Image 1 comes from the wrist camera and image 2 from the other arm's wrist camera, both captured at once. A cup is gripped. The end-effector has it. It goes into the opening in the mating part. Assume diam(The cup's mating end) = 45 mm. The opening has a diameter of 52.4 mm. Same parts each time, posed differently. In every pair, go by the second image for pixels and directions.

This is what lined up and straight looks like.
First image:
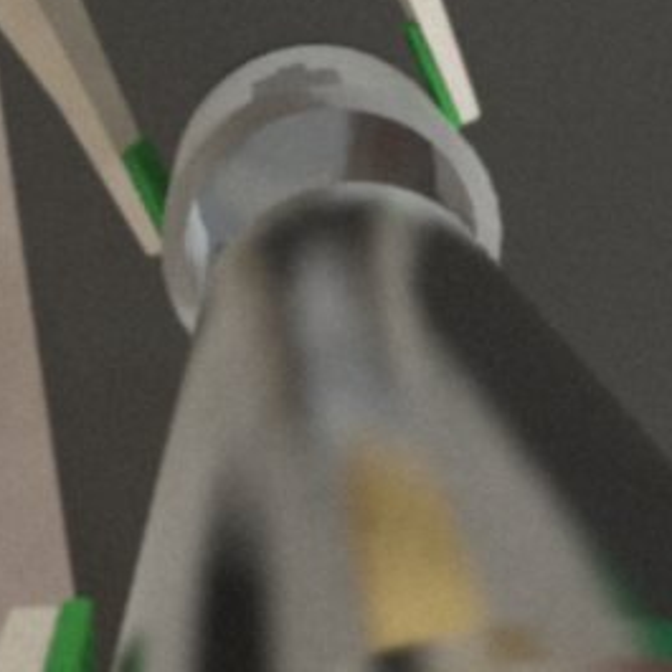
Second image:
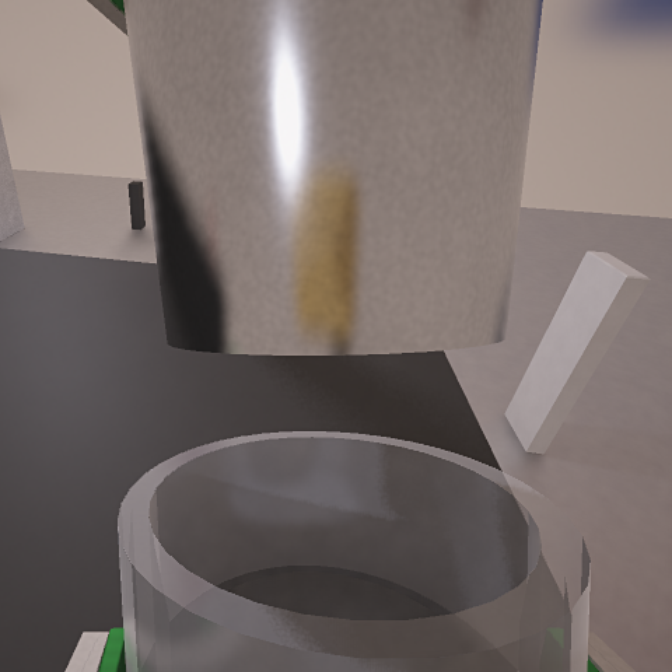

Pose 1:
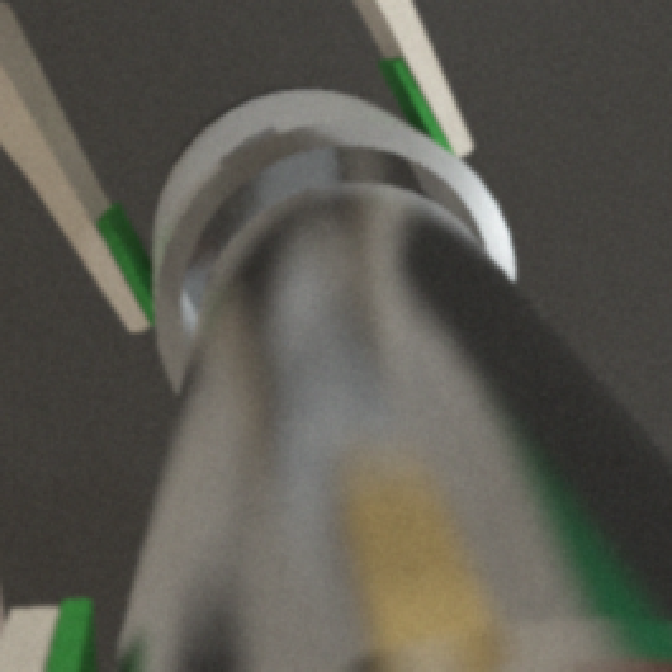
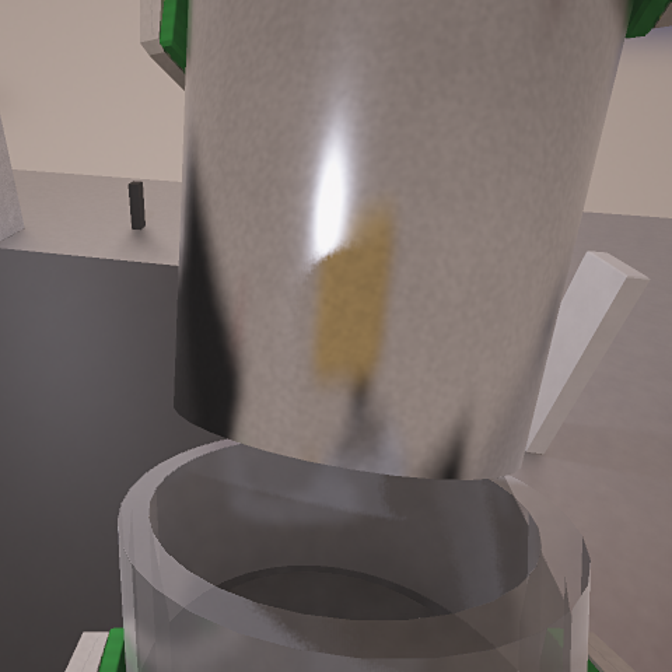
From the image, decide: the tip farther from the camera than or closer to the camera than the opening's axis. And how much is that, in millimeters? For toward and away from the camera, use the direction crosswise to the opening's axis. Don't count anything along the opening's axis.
2.2 mm closer
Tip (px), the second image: (330, 420)
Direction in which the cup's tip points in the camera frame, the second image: [-0.12, 0.99, 0.03]
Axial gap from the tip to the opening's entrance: 11.7 mm

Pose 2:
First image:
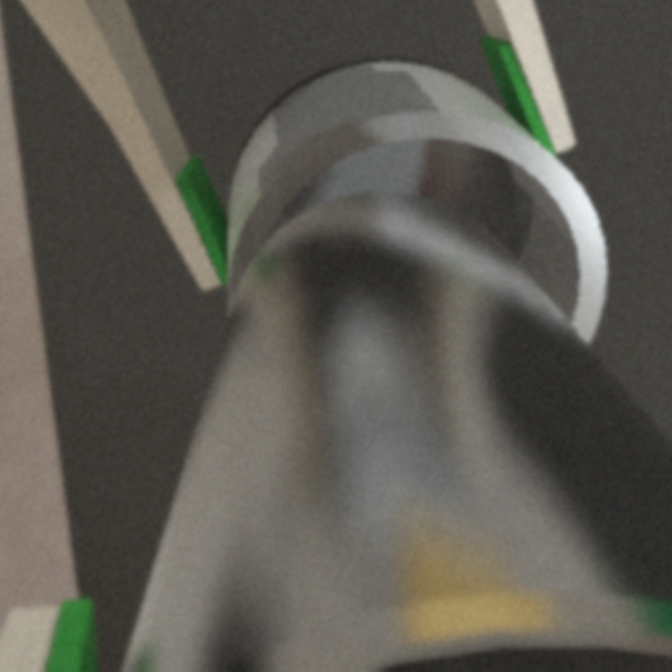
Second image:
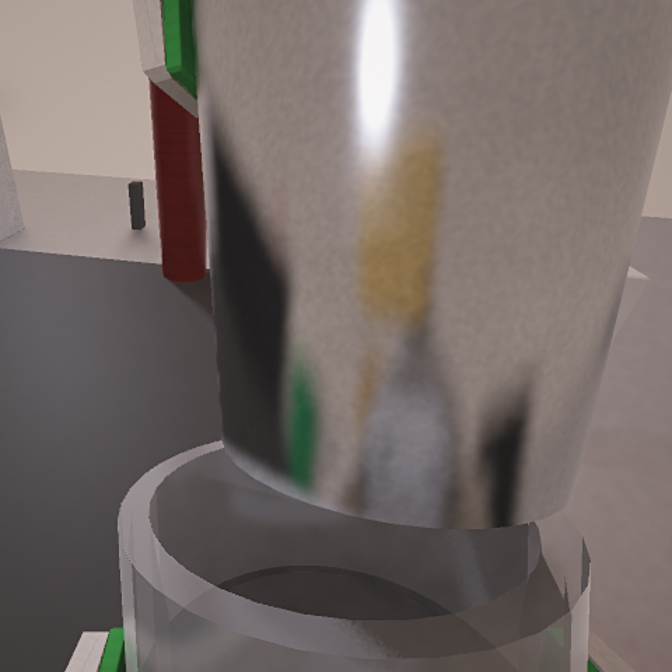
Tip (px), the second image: (376, 439)
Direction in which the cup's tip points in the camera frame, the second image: [-0.01, 0.99, 0.13]
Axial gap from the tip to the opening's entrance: 8.2 mm

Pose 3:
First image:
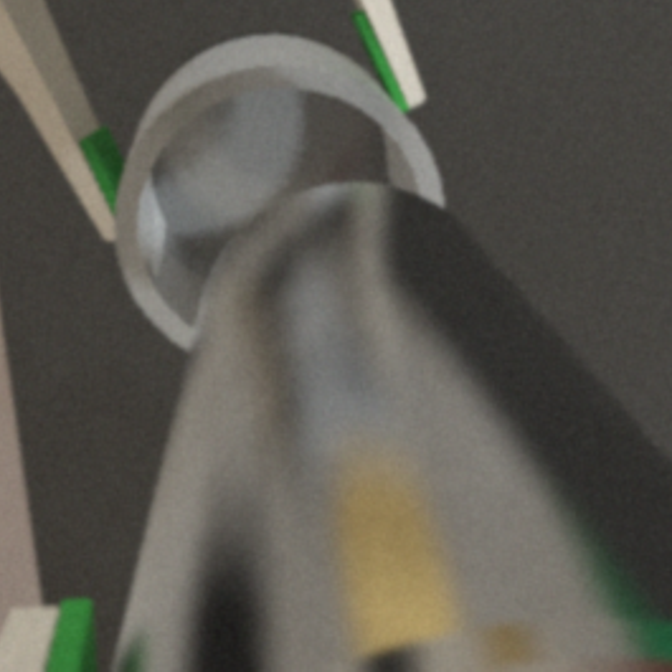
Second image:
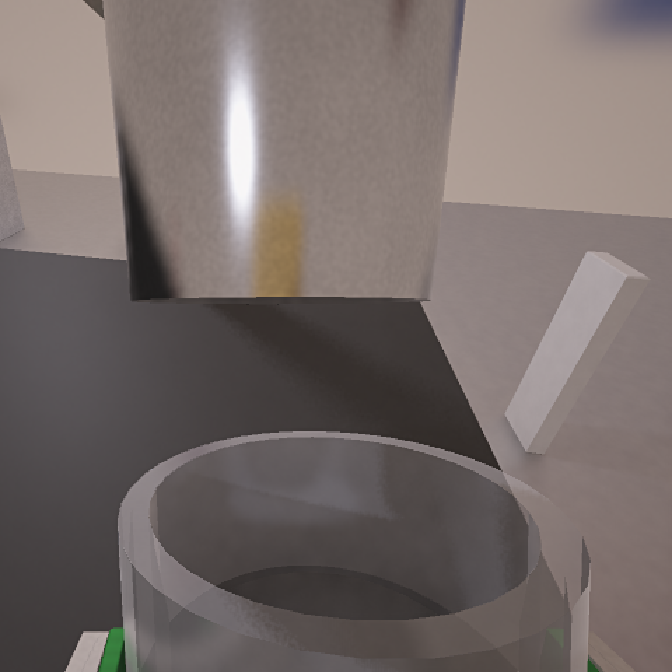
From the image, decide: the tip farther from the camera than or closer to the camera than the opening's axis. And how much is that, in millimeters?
5.1 mm farther
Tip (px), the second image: (274, 301)
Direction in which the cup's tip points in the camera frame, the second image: [0.00, 1.00, 0.06]
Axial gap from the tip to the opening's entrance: 28.8 mm

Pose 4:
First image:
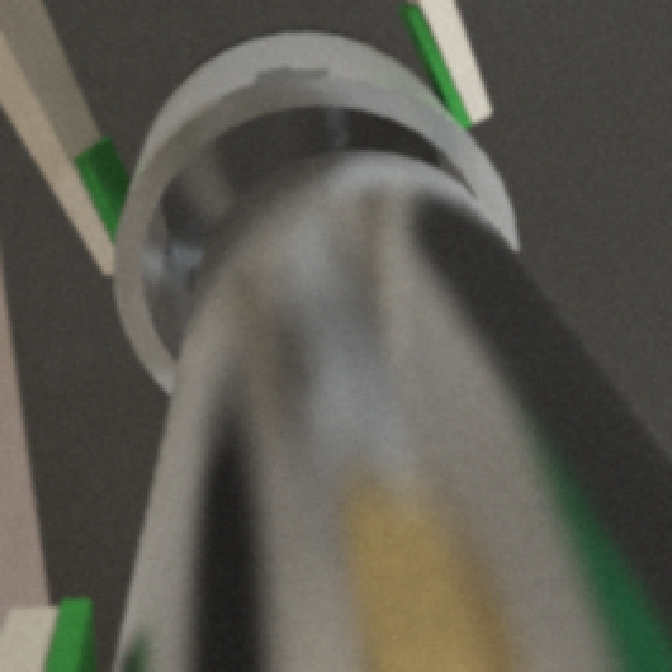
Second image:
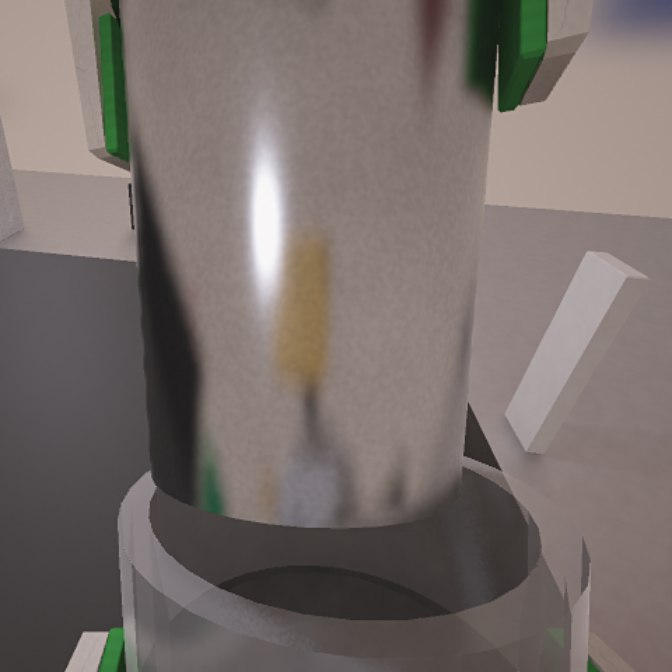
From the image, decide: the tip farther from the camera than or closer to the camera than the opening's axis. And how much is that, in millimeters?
2.2 mm farther
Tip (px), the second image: (296, 467)
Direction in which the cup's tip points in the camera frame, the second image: [-0.01, 1.00, -0.03]
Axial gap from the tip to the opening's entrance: 2.7 mm
